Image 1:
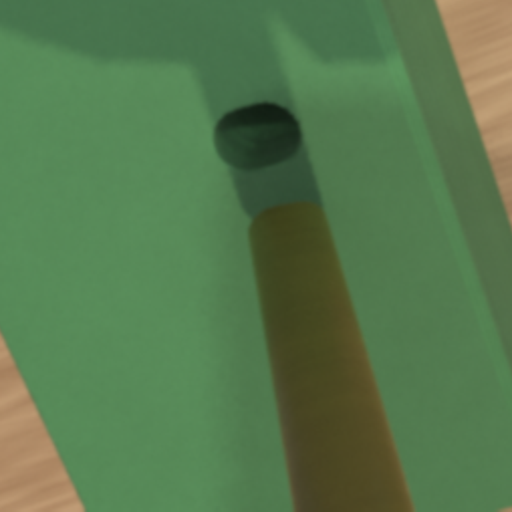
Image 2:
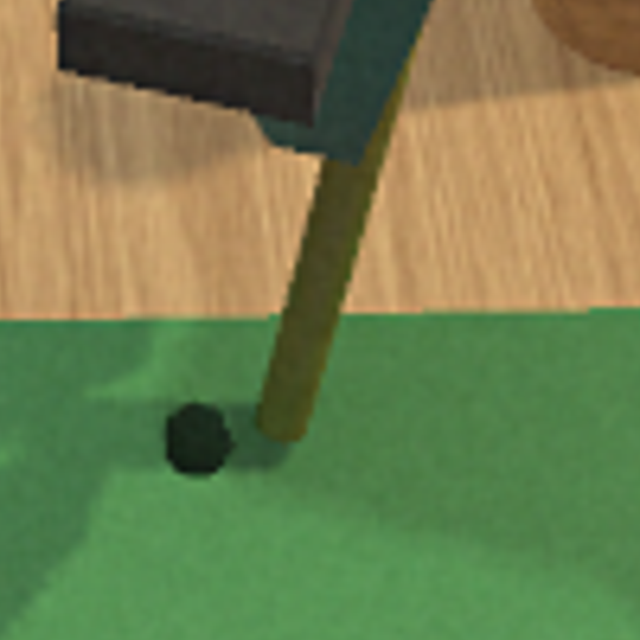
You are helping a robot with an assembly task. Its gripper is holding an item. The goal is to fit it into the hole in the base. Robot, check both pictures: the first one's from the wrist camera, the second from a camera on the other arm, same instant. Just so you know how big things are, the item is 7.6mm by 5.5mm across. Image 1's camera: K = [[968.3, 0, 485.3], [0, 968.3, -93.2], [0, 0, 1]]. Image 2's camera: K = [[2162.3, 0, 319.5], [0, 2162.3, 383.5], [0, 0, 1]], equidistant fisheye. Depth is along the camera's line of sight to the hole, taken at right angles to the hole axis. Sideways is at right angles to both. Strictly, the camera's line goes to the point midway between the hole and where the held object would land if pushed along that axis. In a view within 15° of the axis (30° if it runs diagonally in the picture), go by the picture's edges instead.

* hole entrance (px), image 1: [256, 137]
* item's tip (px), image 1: [288, 228]
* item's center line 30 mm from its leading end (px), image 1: [349, 492]
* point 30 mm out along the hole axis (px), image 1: [150, 343]
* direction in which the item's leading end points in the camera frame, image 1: [-0.32, -0.29, 0.90]
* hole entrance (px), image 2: [197, 439]
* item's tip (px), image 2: [282, 417]
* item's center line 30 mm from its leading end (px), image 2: [348, 180]
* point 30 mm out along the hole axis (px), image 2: [197, 272]
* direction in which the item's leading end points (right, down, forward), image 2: [-0.21, 0.73, 0.65]
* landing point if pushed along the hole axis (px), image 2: [281, 431]
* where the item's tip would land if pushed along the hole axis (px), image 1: [293, 213]

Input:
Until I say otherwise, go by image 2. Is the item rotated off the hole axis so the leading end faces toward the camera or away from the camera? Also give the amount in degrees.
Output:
toward, 17°

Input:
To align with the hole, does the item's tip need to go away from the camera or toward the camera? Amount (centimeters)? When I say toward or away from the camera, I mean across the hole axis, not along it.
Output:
toward, 0.13 cm

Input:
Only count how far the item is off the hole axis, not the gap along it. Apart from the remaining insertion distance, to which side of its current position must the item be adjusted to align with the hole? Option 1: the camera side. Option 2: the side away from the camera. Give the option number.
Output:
1

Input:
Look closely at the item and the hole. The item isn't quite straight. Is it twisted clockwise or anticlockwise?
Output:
clockwise

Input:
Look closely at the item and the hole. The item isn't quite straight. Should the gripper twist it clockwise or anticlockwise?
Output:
anticlockwise

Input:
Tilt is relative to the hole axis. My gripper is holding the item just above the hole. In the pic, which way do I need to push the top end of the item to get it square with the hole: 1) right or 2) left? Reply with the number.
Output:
2

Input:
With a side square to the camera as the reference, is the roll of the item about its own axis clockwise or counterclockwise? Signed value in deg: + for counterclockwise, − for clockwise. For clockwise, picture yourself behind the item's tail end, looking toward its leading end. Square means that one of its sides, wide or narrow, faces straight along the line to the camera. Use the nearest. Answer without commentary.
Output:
-2

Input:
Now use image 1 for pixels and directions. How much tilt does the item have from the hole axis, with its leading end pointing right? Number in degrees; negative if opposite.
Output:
-19

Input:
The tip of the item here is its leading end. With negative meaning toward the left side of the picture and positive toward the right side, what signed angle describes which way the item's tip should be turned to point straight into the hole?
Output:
+19°

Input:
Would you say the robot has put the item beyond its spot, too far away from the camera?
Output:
Yes

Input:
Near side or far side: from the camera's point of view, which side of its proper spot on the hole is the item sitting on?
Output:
Far side
